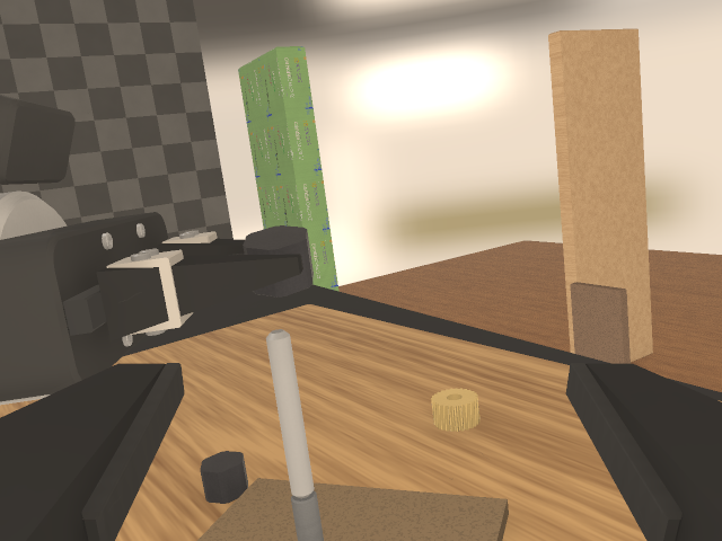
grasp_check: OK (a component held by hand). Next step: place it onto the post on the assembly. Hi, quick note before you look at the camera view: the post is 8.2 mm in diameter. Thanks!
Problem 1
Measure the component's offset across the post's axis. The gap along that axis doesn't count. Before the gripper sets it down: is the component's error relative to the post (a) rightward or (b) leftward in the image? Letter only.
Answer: a
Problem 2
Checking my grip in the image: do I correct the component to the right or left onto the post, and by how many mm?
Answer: Left, 4.6 mm
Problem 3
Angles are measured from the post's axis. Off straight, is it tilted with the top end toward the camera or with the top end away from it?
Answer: Top toward
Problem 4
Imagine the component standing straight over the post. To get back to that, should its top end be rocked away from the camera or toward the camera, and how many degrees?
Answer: Away from the camera, 13.3 degrees.
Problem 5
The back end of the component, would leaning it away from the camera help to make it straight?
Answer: Yes
